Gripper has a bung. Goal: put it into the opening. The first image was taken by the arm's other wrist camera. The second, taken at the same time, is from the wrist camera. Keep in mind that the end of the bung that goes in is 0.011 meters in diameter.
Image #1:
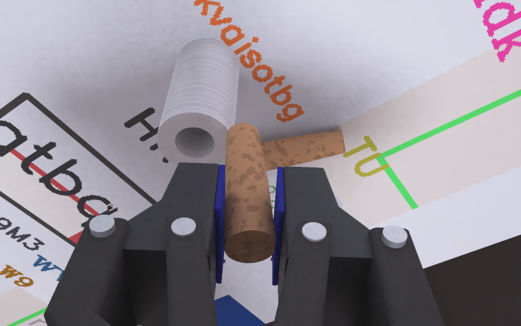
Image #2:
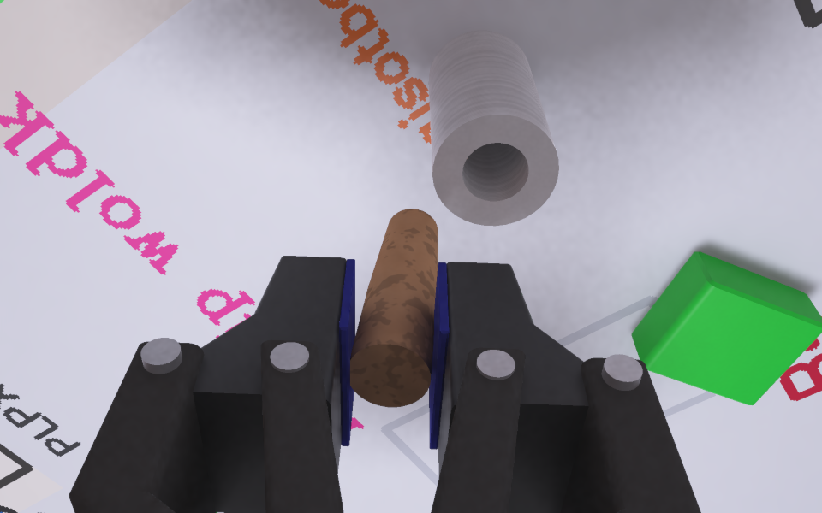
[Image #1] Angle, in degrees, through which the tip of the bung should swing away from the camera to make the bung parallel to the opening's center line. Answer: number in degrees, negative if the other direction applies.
0.2
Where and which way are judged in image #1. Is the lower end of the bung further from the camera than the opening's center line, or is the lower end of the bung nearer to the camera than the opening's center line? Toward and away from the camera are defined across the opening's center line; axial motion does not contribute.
nearer
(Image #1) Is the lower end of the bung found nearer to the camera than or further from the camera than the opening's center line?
nearer
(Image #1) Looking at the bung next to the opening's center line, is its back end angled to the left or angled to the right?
right
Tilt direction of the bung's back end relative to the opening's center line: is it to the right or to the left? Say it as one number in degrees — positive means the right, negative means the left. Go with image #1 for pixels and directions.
5.0
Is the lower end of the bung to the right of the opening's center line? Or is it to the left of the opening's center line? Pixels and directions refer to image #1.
right
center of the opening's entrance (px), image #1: (194, 143)
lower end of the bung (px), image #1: (242, 135)
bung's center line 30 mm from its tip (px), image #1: (248, 218)
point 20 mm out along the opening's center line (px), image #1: (186, 191)
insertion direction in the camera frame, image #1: [0.02, -0.67, 0.74]
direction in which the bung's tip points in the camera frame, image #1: [-0.07, -0.68, 0.73]
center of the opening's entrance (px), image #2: (495, 172)
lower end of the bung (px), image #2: (412, 230)
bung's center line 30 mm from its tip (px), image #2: (395, 337)
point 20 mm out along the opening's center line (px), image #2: (506, 233)
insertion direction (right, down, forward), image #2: [0.01, -0.57, 0.82]
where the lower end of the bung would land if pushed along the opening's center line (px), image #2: (412, 211)
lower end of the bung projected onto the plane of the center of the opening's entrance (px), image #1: (243, 121)
